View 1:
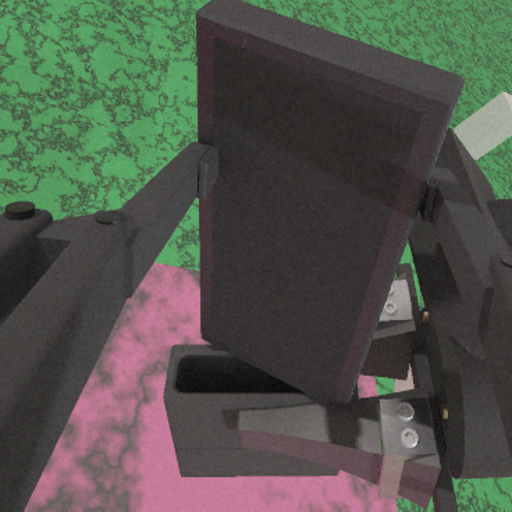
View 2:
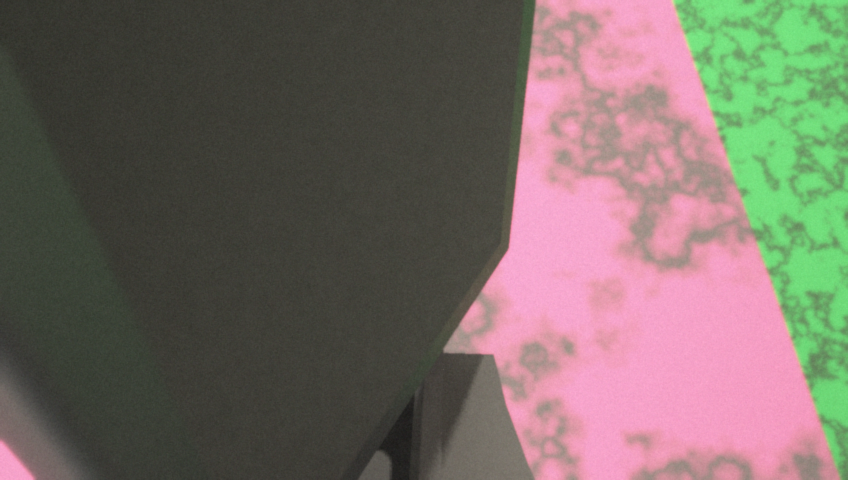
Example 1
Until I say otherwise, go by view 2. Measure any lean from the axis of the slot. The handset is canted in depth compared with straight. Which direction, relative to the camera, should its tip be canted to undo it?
Toward the camera

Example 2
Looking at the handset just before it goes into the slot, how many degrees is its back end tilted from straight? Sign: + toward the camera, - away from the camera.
+3°

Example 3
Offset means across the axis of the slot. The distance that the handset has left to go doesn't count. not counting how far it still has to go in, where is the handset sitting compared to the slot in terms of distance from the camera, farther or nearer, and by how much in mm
nearer, 5.0 mm

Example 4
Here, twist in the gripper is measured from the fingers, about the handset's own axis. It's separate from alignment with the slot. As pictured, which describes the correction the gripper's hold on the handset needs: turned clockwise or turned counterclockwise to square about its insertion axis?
It needs to be turned counterclockwise.

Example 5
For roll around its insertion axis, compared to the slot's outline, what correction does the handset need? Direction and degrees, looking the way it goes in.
Counterclockwise 26°

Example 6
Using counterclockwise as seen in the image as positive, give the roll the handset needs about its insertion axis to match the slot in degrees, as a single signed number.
26

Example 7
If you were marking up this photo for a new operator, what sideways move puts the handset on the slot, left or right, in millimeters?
Left, 1.3 mm

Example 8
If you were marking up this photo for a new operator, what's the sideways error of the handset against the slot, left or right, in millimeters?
Right, 1.3 mm
